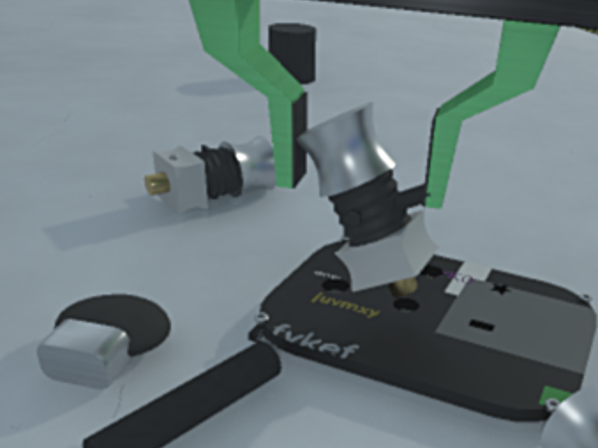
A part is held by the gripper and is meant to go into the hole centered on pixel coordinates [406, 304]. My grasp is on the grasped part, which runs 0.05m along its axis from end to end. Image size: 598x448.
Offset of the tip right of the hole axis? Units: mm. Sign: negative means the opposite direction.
-0.7
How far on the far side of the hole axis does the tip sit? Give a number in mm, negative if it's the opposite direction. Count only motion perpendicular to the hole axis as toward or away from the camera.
-9.3
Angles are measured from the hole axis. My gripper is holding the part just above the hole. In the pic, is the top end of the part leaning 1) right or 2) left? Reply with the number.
2
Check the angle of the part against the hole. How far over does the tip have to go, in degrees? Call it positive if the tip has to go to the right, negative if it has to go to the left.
-28°
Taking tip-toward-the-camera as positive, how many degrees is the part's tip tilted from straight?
10 degrees
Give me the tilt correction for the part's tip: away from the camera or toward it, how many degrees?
Away from the camera, 10°
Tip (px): x=405, y=291
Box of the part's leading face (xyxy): [392, 284, 418, 298]
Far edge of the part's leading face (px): x=407, y=286
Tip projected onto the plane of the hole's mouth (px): x=402, y=321
